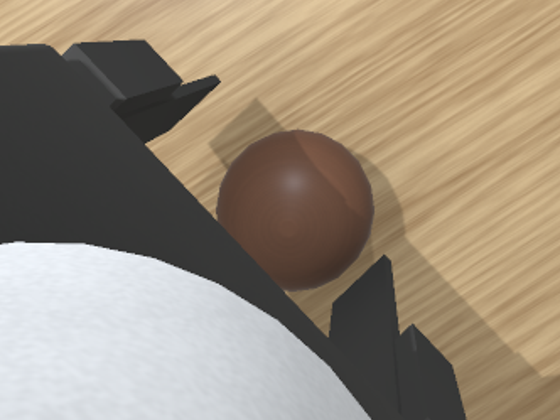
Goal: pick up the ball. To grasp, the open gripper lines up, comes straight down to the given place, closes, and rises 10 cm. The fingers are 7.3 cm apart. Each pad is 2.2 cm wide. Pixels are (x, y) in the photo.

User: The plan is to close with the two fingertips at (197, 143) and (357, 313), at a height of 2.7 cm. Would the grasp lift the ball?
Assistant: Yes.
